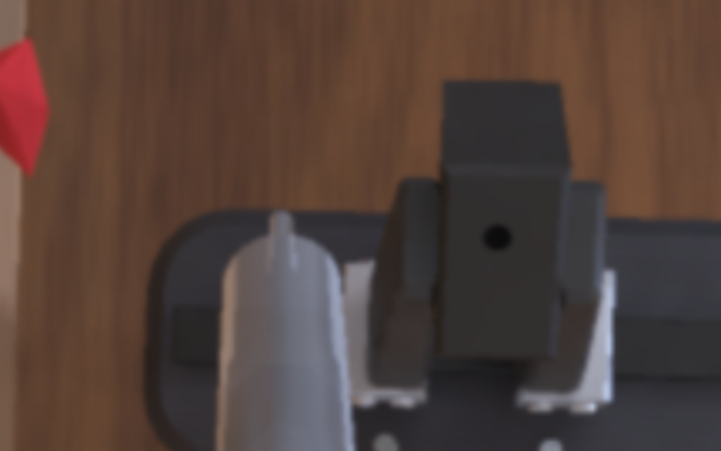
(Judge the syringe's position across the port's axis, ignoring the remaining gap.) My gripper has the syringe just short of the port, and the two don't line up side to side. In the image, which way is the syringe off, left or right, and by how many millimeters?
Left, 28.8 mm
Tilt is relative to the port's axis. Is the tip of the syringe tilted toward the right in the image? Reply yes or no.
no
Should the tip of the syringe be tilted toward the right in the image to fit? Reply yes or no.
yes
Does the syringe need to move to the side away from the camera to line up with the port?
Yes
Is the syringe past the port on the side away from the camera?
No
